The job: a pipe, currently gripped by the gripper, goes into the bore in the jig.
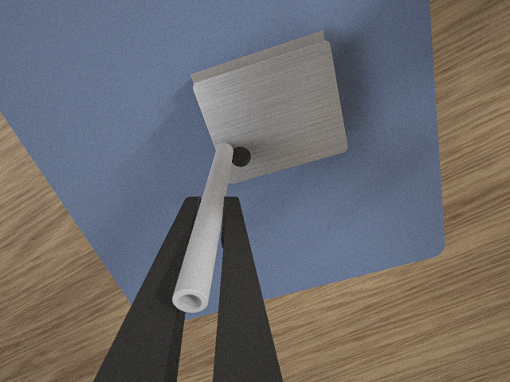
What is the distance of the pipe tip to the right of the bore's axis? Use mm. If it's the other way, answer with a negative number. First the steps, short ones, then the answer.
Tip at [224, 151], bore at [240, 156]
Gap along the axis ≈ 0.7 mm
Pushed straight in, it lands at [225, 150]
Its miss has a component of 16.4 px to the left
Scale that way ≈ 1.8 px/mm
Offset = 16.4 / 1.8 = 9.1 mm
=> -9.1

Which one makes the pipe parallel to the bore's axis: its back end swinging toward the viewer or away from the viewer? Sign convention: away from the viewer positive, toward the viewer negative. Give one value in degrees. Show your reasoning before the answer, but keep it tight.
If it were straight, the pipe would be seen about 17° from end-on
It's seen about 24° from end-on
Its back end leans 24 - 17 = 7° away from the viewer, so its tip points toward the viewer
=> -7

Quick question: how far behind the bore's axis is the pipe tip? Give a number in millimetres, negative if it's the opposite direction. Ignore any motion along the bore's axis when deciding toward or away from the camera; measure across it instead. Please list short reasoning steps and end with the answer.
Tip at [224, 151], bore at [240, 156]
Gap along the axis ≈ 0.7 mm
Pushed straight in, it lands at [225, 150]
Its miss has a component of 2.9 px toward the viewer
Scale that way ≈ 1.72 px/mm
Offset = 2.9 / 1.72 = 1.7 mm
=> -1.7
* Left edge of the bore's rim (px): [230, 154]
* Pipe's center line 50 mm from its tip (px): [213, 200]
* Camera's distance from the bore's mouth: 16.3 cm
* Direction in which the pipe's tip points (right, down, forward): [0.00, -0.52, 0.85]
